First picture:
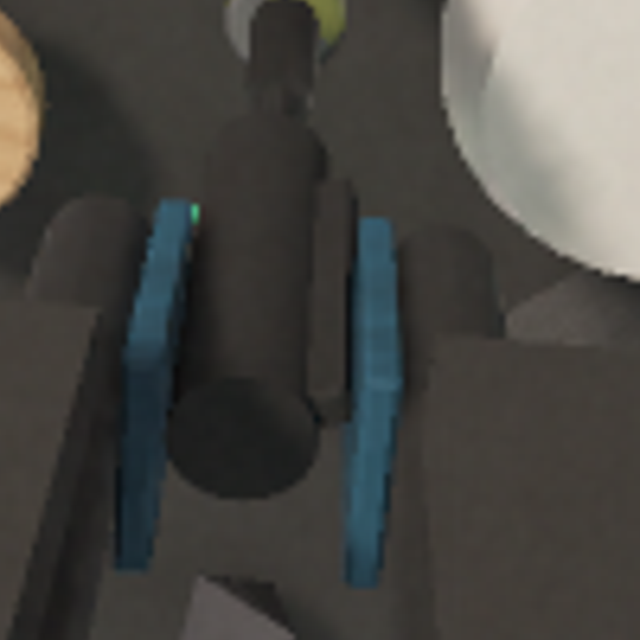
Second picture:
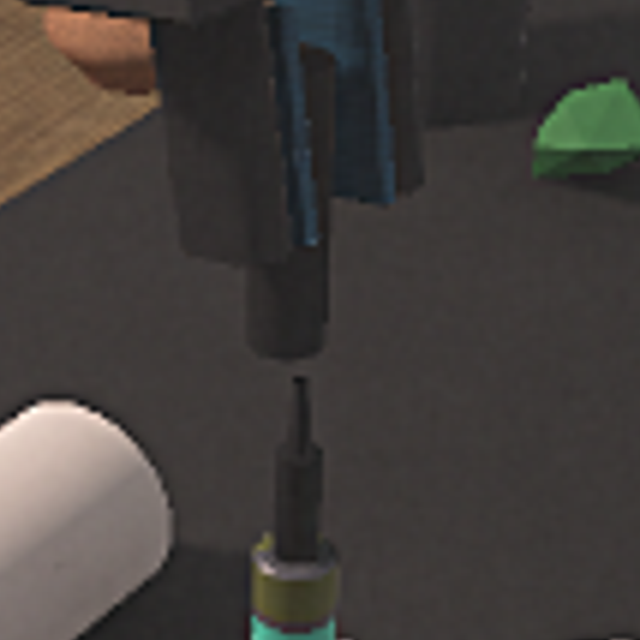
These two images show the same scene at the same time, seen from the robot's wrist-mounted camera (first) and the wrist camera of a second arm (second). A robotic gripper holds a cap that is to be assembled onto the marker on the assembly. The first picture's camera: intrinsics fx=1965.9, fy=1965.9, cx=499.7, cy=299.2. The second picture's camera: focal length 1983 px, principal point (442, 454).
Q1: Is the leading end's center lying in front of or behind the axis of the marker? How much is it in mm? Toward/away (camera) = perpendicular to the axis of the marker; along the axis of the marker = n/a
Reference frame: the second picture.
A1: behind, 1.1 mm
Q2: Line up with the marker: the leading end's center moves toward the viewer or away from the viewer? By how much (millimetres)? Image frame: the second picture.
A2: toward, 1.1 mm
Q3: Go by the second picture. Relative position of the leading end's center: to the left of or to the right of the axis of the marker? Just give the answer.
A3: left
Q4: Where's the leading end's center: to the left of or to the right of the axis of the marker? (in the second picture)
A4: left
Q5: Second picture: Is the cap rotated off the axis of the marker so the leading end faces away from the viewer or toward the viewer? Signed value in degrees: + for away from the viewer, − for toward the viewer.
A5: 0.0
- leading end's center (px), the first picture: (267, 165)
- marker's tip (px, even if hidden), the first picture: (273, 160)
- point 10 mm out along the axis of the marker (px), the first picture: (267, 223)
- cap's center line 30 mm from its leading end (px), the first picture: (246, 388)
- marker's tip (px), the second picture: (300, 379)
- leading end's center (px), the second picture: (286, 341)
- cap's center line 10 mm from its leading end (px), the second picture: (287, 267)
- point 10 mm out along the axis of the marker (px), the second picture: (302, 306)
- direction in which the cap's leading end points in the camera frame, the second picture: [-0.06, 0.84, 0.54]
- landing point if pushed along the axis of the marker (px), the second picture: (285, 375)
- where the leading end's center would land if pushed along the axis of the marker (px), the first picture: (270, 137)
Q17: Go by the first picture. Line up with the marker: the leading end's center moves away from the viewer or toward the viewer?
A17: away
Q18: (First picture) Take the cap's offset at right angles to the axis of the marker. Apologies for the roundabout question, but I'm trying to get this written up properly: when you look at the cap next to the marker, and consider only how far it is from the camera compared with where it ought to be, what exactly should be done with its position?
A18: Move it farther from the camera
